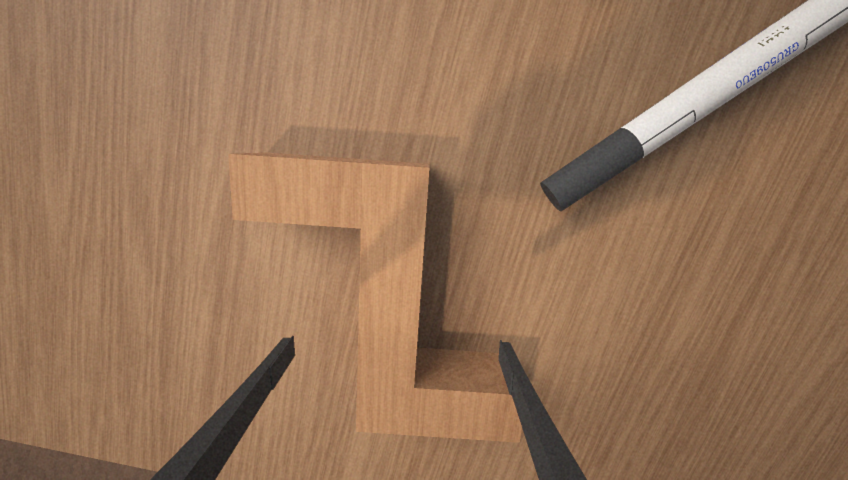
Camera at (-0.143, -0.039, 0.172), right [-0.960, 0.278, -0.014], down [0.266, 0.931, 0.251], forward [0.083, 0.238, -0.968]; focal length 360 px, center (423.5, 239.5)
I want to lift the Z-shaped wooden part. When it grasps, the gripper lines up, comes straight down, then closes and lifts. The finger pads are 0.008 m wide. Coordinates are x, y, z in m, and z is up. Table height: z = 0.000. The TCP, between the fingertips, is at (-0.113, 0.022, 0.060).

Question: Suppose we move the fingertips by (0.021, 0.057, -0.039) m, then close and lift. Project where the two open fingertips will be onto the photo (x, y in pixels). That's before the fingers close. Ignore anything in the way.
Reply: (325, 413) and (469, 416)

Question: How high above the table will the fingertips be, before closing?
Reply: 0.022 m

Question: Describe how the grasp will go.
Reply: A finger hits the Z-shaped wooden part on the way in.
